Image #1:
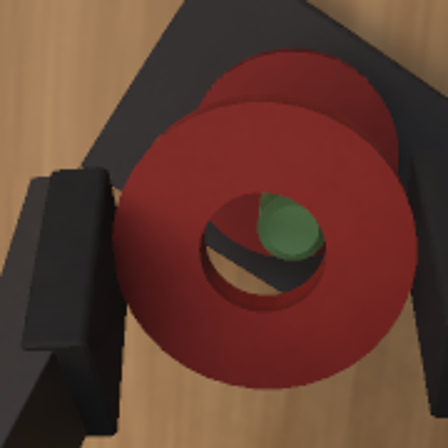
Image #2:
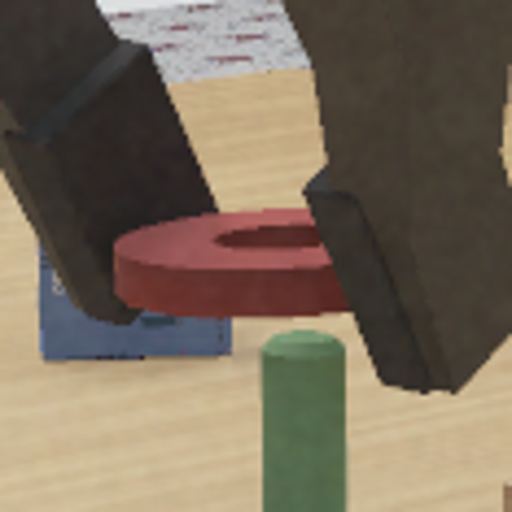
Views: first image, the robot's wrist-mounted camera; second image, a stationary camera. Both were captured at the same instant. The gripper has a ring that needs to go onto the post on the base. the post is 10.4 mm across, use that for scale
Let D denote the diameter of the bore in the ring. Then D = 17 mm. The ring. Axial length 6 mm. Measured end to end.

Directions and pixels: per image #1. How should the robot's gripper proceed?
Tilt the ring's tail end 2.1° right, pivoting on its leading end. Move the ring 3.8 mm right. Then slide it straight on.

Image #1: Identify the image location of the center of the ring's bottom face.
[265, 238]

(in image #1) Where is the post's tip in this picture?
[292, 230]

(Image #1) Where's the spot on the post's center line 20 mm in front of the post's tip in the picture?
[293, 278]

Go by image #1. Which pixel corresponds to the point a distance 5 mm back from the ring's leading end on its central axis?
[263, 251]

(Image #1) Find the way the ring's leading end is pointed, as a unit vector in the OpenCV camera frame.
[0.03, -0.32, 0.95]

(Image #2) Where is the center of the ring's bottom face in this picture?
[284, 285]

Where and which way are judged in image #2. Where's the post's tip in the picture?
[303, 336]

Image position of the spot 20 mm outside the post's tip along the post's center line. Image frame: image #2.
[301, 175]

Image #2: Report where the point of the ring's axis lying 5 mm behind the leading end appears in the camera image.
[282, 245]

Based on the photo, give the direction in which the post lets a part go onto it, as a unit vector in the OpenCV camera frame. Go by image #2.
[0.00, 0.97, 0.24]

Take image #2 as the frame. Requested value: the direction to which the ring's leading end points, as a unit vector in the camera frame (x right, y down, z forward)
[0.05, 0.97, 0.22]

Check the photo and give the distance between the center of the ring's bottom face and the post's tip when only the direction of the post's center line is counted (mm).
5.9 mm

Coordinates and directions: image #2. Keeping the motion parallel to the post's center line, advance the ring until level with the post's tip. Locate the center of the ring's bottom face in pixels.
[285, 331]

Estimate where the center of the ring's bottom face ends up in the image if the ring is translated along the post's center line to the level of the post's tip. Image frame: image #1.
[266, 226]
